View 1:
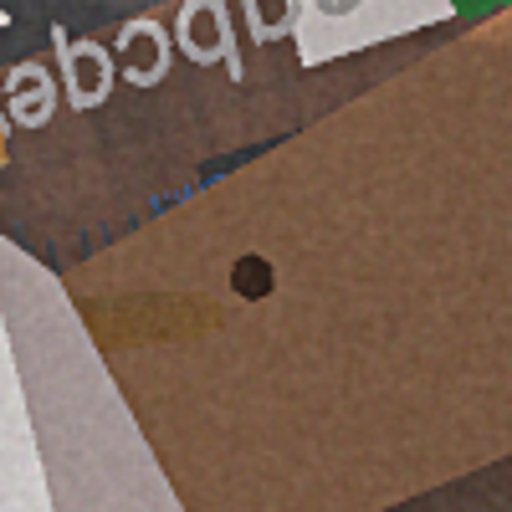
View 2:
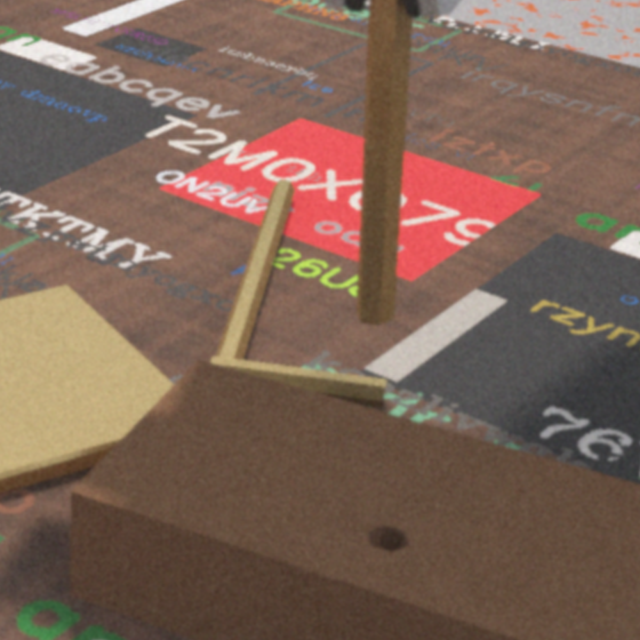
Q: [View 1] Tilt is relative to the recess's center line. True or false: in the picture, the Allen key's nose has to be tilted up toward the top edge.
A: True
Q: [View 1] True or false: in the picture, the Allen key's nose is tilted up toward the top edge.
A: False
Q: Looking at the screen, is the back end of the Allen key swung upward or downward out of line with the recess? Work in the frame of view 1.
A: upward
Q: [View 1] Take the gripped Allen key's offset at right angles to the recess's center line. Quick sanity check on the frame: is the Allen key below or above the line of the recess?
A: Below
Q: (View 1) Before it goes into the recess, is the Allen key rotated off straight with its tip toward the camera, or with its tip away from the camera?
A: It's rotated with its tip away from the camera.
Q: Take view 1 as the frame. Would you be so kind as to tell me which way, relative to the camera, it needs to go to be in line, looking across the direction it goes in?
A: Away from the camera
